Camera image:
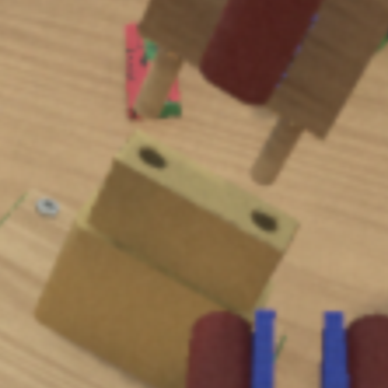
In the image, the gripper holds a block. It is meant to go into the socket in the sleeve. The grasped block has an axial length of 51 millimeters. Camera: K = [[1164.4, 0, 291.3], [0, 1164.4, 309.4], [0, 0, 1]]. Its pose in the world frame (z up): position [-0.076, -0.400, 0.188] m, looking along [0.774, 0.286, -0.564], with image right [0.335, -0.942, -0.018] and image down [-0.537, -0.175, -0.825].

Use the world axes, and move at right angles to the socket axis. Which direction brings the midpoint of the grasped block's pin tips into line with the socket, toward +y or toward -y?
-y
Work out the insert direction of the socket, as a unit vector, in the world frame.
[-0.04, 0.46, -0.89]
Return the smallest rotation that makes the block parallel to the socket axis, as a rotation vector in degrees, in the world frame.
[0, 0, 0]
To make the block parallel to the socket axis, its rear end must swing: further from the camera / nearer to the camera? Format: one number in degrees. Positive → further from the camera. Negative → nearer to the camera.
0
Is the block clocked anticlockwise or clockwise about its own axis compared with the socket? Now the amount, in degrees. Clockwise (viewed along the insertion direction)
0°
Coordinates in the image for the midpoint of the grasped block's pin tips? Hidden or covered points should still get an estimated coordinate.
[202, 146]
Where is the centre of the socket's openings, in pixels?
[210, 189]
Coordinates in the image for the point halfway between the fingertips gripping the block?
[261, 40]
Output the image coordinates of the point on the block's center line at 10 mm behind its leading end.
[226, 100]
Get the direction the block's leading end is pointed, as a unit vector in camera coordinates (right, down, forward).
[-0.43, 0.68, 0.60]
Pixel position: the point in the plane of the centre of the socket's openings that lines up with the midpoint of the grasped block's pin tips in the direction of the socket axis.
[186, 179]
